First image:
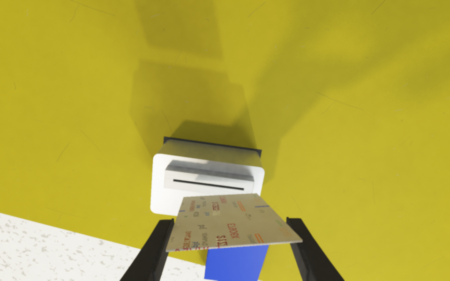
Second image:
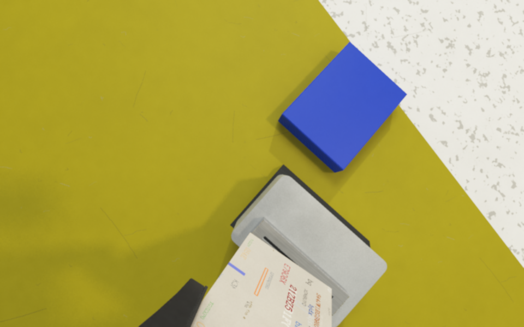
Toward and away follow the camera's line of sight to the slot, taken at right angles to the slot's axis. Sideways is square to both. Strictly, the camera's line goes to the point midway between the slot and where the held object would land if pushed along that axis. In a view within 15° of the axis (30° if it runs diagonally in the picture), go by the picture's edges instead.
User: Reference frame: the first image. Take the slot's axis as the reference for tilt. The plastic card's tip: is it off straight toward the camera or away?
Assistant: Away, by 17°.
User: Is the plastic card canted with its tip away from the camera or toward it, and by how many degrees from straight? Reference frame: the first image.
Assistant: Tip away from the camera, 17°
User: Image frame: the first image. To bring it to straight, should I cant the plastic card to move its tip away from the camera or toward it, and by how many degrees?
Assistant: Tip toward the camera, 17°
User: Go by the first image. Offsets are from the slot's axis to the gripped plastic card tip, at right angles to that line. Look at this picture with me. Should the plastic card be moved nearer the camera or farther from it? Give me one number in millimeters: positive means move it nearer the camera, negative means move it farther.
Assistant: +2 mm
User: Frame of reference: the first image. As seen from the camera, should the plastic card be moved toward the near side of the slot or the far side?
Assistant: near
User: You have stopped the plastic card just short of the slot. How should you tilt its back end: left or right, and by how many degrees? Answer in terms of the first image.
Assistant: Left, 4°
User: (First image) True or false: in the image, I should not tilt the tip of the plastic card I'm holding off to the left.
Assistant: True
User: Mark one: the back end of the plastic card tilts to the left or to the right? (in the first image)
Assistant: right
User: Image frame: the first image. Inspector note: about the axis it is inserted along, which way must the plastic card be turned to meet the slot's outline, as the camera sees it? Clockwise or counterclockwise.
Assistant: clockwise
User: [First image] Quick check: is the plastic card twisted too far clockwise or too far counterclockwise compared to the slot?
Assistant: counterclockwise
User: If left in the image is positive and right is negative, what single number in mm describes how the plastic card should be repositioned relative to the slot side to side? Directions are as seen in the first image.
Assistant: +10 mm
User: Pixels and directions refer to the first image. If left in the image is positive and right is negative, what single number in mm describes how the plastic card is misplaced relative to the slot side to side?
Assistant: -10 mm
